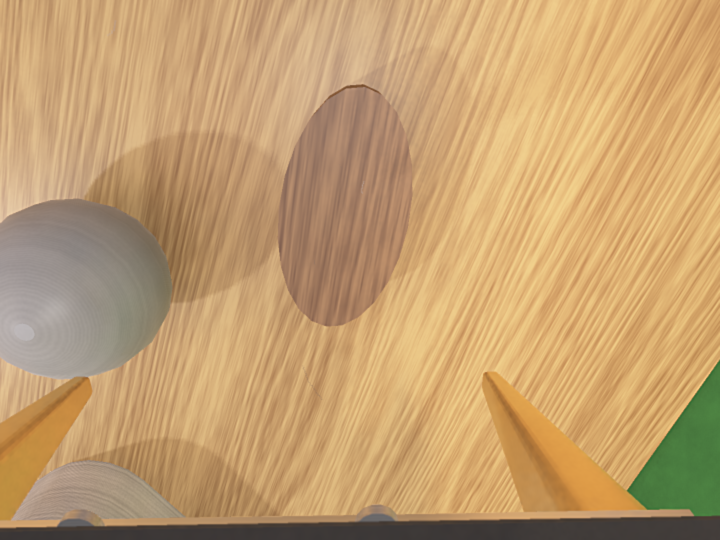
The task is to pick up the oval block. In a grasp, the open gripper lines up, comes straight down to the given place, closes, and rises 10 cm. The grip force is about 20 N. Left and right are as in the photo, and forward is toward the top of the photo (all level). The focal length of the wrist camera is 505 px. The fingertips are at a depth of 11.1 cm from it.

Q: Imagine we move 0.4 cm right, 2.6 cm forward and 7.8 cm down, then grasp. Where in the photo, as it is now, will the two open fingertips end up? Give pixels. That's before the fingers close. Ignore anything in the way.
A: [194, 187] and [445, 185]

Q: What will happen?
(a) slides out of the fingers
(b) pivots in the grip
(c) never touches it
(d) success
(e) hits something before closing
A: d
